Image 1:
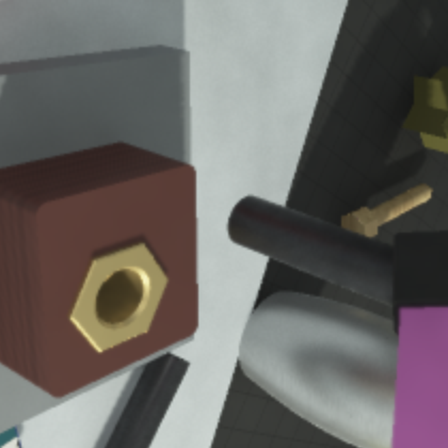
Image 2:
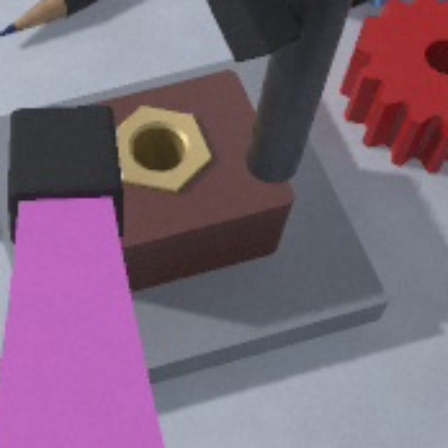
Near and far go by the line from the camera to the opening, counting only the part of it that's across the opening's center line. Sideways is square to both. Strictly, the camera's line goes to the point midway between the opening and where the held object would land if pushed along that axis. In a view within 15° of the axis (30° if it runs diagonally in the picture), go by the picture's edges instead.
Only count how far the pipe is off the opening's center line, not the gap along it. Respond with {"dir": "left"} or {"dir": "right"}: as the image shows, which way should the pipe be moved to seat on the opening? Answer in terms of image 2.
{"dir": "left"}
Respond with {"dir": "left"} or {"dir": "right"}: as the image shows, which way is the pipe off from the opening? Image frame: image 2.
{"dir": "right"}
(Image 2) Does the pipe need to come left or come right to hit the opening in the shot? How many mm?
Left, 26.9 mm
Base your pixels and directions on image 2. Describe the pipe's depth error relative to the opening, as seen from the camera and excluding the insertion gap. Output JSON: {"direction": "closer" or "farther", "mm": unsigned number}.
{"direction": "closer", "mm": 9.8}
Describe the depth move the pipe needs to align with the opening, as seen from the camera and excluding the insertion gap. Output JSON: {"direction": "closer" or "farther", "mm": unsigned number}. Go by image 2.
{"direction": "farther", "mm": 9.8}
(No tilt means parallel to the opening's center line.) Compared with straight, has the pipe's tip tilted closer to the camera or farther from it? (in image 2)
Farther from the camera.
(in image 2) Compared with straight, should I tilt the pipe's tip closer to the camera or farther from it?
Closer to the camera.
